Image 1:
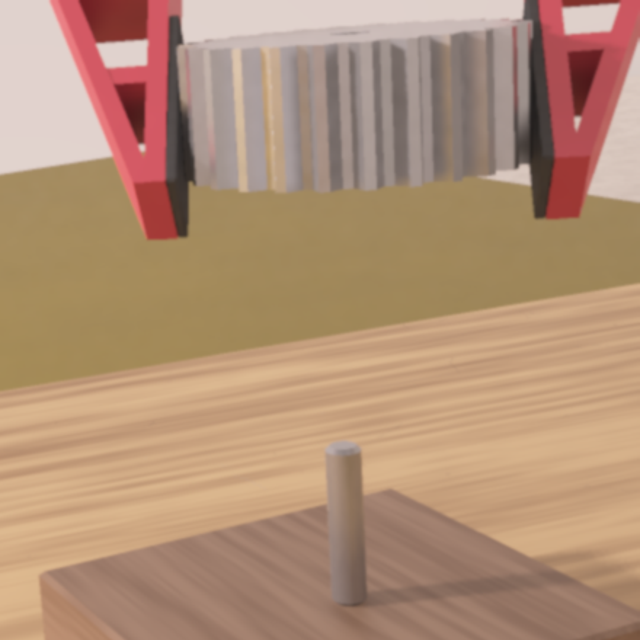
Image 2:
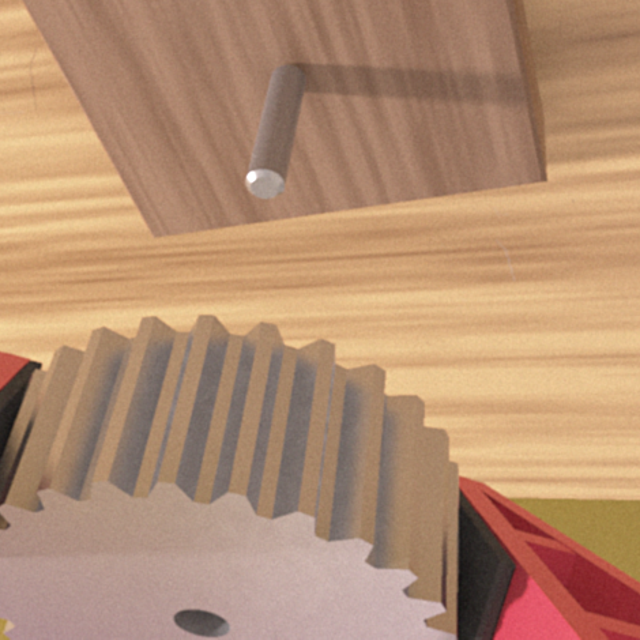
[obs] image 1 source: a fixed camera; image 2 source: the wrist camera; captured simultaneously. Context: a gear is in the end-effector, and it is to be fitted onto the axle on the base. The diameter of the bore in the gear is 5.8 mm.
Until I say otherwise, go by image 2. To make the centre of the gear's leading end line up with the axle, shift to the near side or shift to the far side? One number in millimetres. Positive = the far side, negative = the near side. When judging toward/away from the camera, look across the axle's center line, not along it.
-2.3

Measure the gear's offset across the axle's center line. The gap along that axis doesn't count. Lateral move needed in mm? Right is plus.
-3.3 mm

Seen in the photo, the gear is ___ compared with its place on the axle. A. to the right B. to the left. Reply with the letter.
A

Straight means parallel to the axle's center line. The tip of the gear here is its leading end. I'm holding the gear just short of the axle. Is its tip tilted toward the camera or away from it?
Away from the camera.

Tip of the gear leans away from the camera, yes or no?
Yes
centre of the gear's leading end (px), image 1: [355, 166]
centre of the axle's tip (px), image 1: [342, 445]
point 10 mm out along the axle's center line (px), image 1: [340, 382]
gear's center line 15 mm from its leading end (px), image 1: [351, 62]
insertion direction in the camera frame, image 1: [0.09, 0.96, 0.25]
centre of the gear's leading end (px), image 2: [232, 464]
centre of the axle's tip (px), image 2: [264, 188]
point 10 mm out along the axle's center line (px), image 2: [253, 238]
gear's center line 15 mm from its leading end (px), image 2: [209, 586]
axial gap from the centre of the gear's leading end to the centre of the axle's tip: 43.1 mm
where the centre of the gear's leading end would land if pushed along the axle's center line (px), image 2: [285, 204]
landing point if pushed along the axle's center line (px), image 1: [366, 448]

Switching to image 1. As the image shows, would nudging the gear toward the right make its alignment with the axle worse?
Yes

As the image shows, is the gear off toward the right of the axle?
Yes
